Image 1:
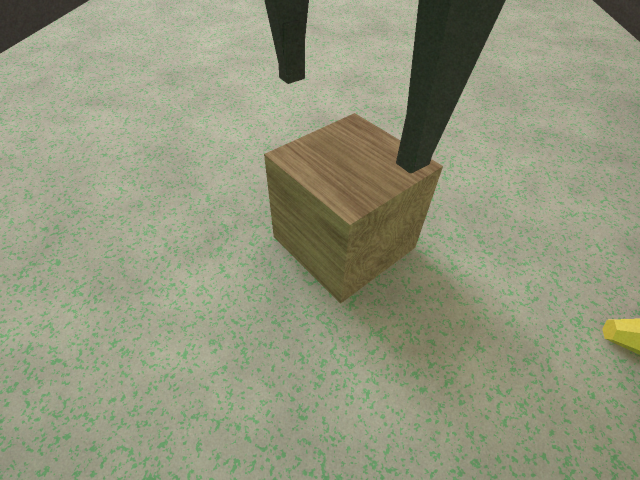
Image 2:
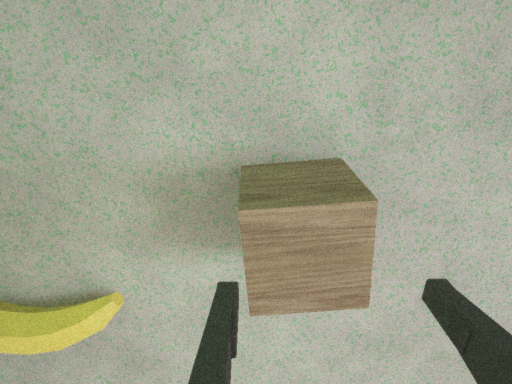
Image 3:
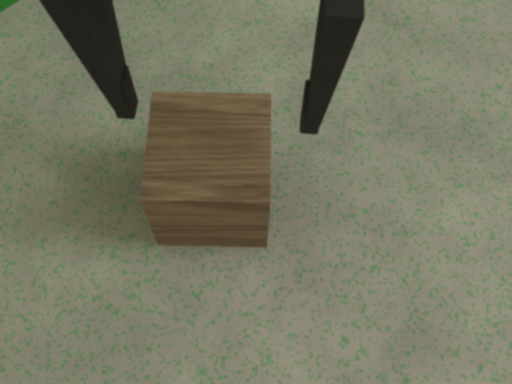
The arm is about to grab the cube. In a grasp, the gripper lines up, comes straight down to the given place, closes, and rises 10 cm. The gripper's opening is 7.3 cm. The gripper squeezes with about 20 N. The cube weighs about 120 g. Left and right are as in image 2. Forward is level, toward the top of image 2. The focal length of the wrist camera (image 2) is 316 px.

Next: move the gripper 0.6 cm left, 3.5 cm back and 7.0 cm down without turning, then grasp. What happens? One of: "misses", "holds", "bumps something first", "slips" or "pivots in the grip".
holds

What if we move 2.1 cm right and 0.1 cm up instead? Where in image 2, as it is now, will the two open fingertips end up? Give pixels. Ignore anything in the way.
(293, 292) and (478, 290)

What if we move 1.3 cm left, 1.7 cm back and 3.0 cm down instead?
(215, 277) and (360, 275)
